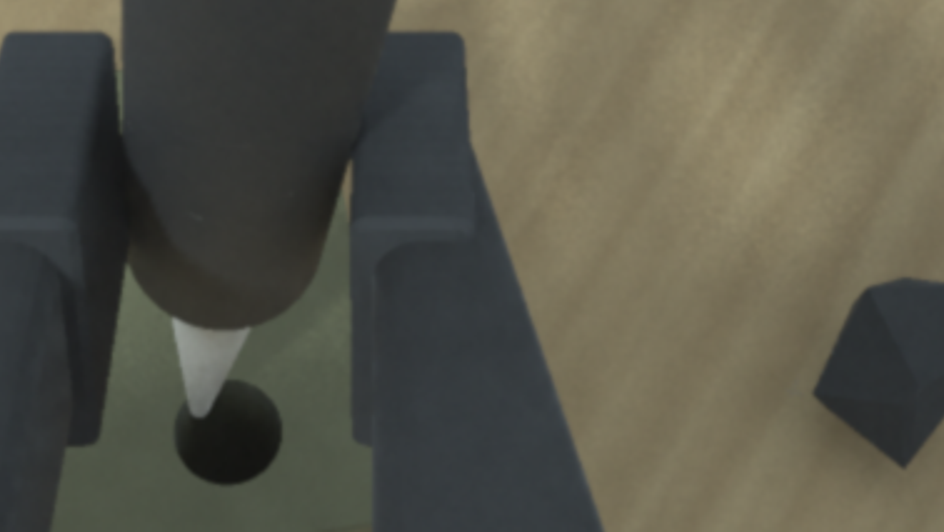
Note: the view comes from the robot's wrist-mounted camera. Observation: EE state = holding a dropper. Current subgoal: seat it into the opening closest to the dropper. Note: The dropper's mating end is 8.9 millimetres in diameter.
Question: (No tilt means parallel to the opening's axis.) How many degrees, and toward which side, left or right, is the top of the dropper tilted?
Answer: 4 degrees, right

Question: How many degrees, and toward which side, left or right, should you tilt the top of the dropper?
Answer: 4 degrees, left

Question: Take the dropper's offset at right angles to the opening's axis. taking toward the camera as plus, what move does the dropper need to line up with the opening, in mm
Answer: +2.7 mm

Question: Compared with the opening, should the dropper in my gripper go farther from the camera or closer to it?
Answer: It should go closer to the camera.

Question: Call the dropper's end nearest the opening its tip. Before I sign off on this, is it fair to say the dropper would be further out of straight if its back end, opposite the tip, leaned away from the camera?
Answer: No

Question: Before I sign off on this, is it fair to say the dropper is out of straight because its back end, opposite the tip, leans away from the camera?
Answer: No

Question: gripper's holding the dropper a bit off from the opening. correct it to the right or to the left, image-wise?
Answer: to the right
